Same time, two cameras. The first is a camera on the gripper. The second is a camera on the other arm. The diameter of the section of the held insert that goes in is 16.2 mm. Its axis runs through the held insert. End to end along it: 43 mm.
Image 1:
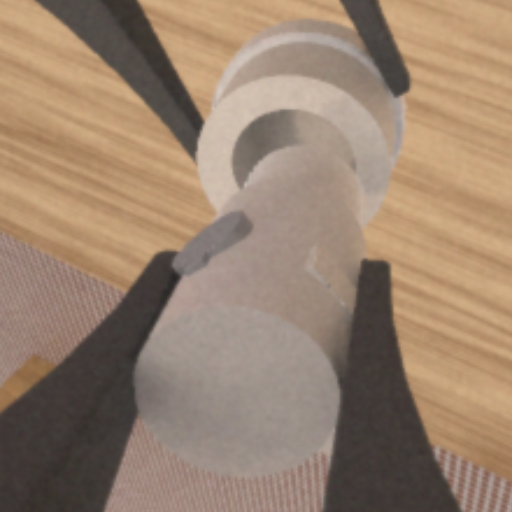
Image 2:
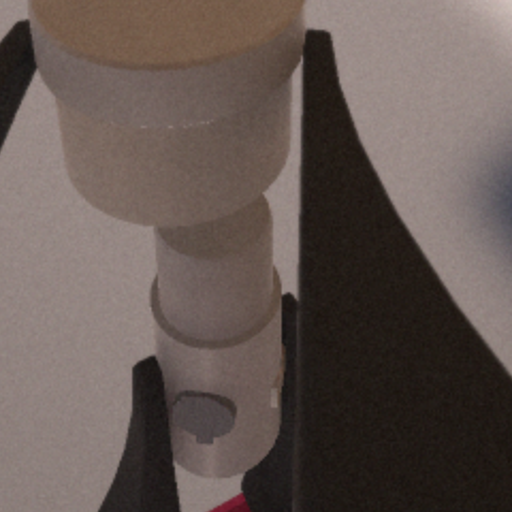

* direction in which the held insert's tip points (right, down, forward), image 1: [0.02, -0.38, 0.93]
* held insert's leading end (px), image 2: (213, 214)
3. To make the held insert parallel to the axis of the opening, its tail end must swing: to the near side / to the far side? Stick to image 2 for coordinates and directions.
far side
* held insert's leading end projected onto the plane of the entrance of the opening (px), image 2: (210, 137)
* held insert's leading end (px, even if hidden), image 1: (305, 199)
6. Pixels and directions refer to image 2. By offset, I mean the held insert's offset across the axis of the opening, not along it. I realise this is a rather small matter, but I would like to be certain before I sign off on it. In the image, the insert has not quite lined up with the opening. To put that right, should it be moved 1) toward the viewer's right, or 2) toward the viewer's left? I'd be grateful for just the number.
2
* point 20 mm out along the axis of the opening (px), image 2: (185, 246)
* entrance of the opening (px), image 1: (293, 166)
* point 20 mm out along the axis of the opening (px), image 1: (271, 232)
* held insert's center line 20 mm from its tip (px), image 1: (279, 272)
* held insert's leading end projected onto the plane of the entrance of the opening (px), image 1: (317, 156)
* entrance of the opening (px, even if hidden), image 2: (179, 137)
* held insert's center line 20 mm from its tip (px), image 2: (217, 316)
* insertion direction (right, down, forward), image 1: [0.00, -0.42, 0.91]
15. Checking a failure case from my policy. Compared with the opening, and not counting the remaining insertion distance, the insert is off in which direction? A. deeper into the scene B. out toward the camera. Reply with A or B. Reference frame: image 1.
B
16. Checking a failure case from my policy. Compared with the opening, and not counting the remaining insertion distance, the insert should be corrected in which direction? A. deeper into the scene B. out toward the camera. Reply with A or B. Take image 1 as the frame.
A
